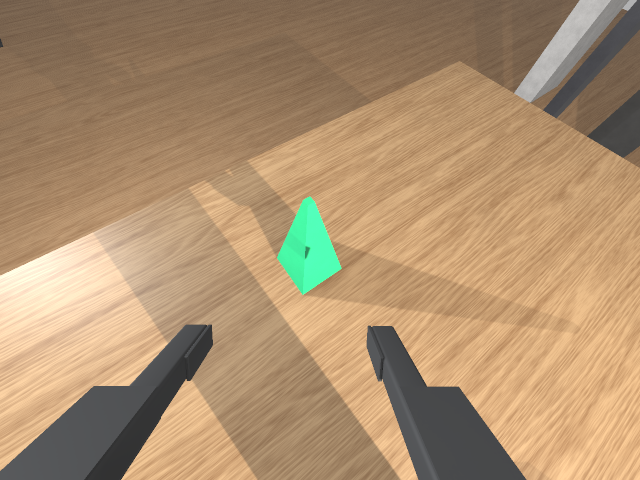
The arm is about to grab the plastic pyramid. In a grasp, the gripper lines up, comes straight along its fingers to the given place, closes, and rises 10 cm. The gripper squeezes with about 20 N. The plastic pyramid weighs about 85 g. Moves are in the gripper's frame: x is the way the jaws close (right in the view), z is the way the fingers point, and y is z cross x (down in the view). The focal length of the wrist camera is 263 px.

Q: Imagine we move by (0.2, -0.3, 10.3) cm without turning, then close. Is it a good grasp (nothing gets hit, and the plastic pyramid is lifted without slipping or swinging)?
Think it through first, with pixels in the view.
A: Open fingertips: (256, 270) and (347, 271)
Their height above the table: 1.9 cm
Way in: clear.
The fingers overlap it by 1.8 cm from their tips.
They meet a corner or a slope.
That's too steep for friction to hold.
Answer: No

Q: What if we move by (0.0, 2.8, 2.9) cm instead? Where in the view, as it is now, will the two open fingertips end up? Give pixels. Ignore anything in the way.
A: (230, 349) and (356, 350)

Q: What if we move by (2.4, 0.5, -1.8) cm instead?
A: (247, 363) and (419, 364)
